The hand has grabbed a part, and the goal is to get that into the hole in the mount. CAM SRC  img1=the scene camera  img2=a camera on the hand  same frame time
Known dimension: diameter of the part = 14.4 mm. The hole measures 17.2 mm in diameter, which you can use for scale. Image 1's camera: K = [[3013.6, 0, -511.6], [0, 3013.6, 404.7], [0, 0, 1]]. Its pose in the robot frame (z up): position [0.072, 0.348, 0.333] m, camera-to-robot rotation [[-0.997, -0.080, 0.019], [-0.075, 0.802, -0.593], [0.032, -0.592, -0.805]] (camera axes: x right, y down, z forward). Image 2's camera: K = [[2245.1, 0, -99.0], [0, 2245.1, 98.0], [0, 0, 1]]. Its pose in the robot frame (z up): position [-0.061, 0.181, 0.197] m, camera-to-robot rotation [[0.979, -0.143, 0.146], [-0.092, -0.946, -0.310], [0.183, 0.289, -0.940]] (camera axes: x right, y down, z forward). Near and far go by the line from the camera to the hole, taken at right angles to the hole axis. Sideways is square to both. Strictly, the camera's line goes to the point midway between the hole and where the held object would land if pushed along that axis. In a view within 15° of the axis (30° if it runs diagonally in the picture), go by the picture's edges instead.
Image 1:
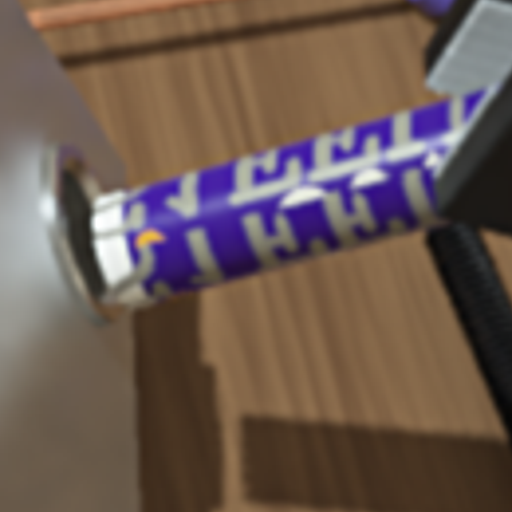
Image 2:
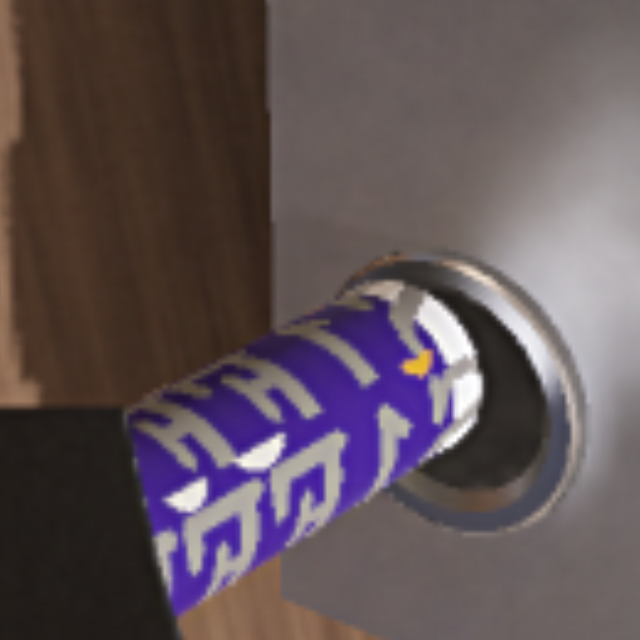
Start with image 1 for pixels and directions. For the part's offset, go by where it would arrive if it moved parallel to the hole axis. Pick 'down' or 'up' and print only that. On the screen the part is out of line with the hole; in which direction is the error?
down
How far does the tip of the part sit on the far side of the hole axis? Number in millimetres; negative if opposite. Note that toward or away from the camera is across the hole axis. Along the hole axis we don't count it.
-0.5
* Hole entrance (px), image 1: (91, 231)
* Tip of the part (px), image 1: (116, 253)
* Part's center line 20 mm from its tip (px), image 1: (270, 211)
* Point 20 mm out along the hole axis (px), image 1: (243, 186)
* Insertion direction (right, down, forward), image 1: [-0.84, 0.25, 0.47]
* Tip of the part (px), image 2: (402, 366)
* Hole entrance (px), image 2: (440, 397)
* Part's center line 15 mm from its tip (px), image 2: (288, 431)
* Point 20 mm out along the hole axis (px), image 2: (291, 490)
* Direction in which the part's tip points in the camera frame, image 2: [0.72, -0.25, 0.65]
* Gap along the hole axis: 2.4 mm
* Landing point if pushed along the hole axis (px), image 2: (419, 355)
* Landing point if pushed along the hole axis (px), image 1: (98, 258)
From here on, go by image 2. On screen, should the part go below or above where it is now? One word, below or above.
below
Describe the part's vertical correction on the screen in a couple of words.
Move it down
